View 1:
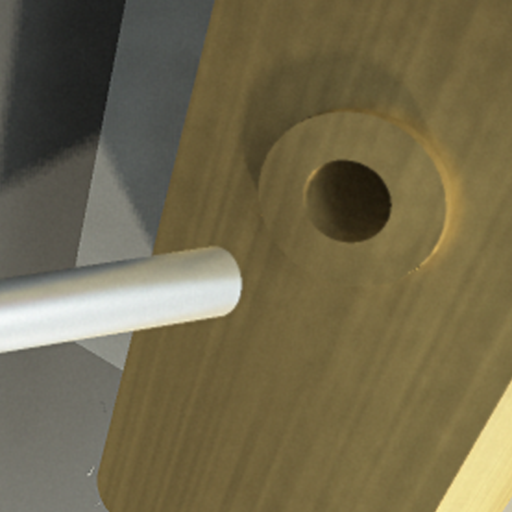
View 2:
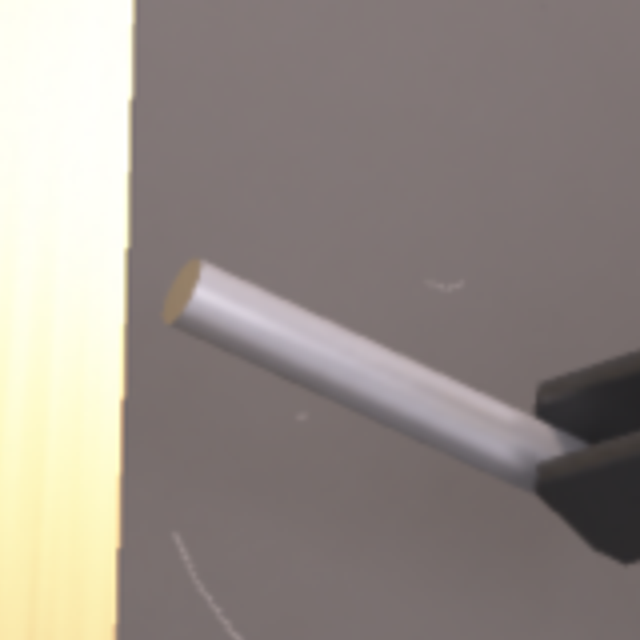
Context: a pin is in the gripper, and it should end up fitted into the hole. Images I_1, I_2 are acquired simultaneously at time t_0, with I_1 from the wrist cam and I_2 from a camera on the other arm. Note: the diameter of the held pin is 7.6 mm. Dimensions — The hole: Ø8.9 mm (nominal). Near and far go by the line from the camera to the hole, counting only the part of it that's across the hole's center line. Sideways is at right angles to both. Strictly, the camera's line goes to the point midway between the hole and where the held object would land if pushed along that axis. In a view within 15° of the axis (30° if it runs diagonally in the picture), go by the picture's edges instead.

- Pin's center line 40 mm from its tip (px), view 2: (506, 444)

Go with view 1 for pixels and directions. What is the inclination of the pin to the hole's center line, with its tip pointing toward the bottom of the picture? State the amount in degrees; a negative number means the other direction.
19

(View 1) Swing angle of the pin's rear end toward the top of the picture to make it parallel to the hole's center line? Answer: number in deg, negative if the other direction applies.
-19
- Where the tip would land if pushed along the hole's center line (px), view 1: (268, 249)

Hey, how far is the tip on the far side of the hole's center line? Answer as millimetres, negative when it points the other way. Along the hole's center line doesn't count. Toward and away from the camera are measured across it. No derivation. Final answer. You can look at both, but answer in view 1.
10.6

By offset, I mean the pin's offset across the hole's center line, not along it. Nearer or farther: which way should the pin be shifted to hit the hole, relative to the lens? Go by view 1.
Nearer
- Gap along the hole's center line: 9.2 mm

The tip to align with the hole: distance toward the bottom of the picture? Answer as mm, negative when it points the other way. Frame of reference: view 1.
0.0
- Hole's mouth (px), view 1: (345, 201)

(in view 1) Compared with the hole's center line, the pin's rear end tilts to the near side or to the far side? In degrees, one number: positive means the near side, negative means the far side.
-6
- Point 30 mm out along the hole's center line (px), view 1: (152, 319)
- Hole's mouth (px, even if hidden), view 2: (101, 306)
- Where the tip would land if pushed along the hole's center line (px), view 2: (94, 279)
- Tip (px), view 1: (215, 281)
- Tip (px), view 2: (181, 291)
